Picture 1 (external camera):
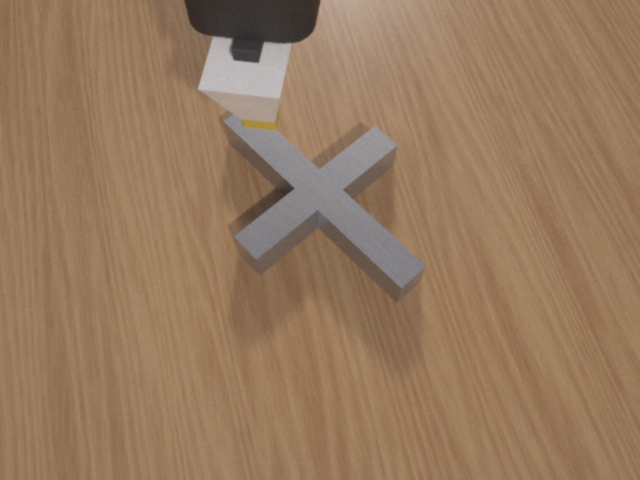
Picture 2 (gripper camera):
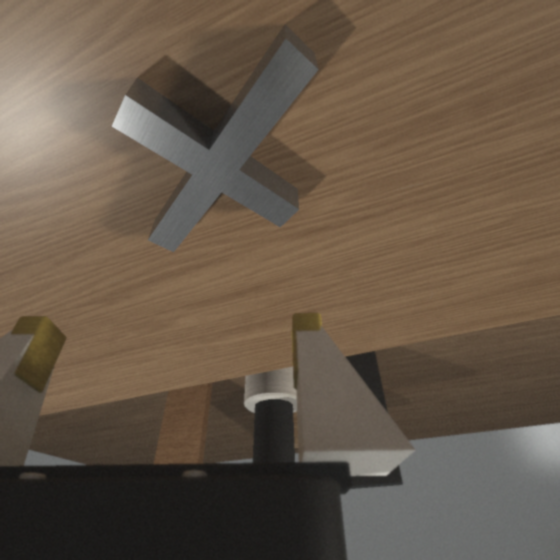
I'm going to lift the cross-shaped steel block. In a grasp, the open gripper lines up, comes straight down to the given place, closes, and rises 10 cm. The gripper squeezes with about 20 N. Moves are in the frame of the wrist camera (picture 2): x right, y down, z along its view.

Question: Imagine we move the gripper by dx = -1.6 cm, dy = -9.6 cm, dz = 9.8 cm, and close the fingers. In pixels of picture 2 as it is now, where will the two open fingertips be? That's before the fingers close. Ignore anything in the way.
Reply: (135, 151) and (261, 150)

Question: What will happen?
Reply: It's held firmly, and lifts cleanly.

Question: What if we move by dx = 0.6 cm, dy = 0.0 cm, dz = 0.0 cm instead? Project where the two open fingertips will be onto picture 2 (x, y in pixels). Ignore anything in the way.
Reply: (76, 327) and (310, 324)

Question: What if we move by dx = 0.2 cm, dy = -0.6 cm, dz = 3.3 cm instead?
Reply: (111, 303) and (293, 301)
